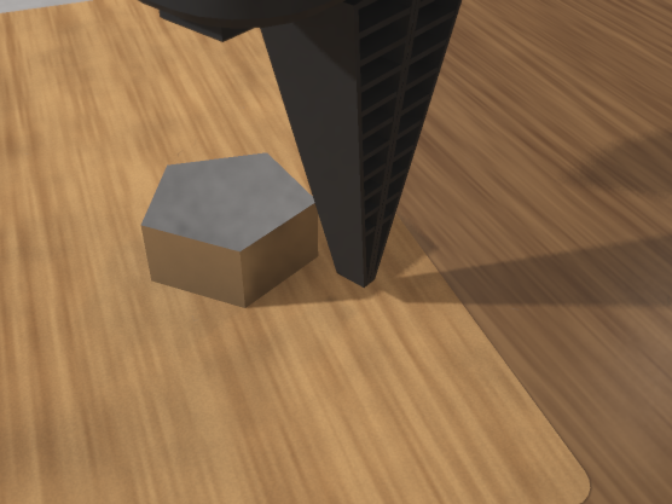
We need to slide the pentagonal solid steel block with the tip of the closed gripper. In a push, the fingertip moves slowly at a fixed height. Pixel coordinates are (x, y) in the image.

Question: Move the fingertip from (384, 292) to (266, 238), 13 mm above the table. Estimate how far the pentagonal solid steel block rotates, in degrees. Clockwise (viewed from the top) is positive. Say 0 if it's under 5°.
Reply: 0
